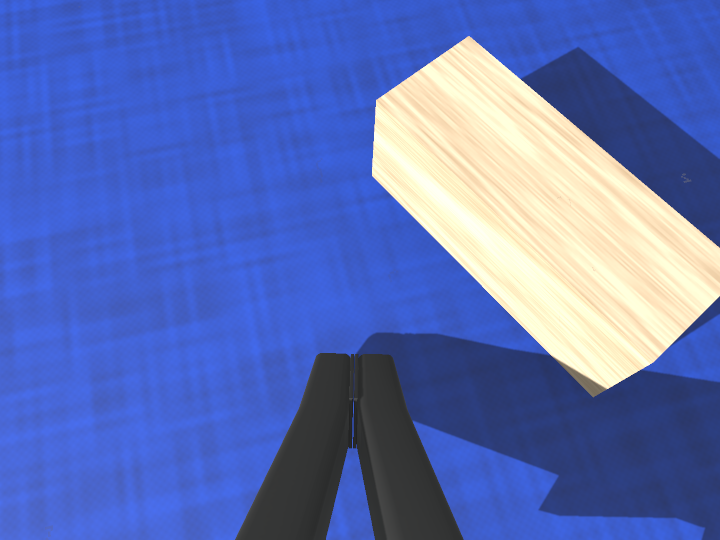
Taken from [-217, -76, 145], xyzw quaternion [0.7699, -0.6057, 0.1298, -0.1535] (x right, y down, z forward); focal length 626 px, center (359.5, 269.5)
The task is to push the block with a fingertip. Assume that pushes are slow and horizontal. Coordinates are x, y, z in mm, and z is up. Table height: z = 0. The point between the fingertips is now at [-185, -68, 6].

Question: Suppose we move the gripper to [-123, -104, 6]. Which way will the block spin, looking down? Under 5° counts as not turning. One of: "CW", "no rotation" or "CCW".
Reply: CW
